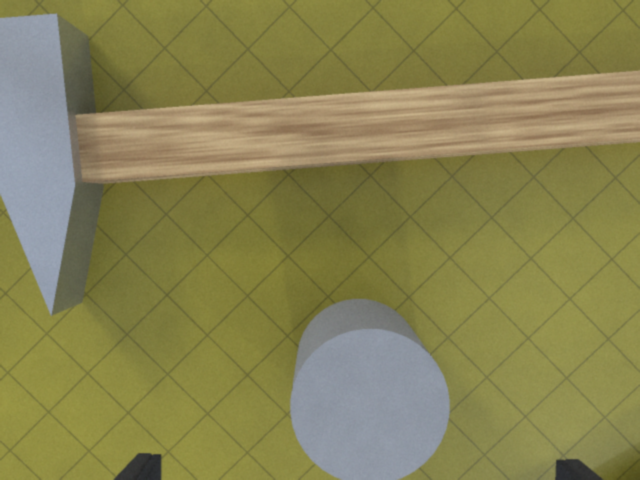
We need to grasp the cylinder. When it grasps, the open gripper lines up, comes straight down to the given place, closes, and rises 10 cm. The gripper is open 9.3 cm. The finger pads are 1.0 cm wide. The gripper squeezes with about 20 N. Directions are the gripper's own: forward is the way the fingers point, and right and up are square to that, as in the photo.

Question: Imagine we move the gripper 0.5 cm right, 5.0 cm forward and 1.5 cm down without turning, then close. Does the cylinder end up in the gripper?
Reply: No.

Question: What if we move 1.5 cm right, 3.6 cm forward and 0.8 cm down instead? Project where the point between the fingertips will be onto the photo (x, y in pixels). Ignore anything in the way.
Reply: (399, 445)

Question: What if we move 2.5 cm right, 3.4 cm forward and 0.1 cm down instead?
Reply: (435, 426)
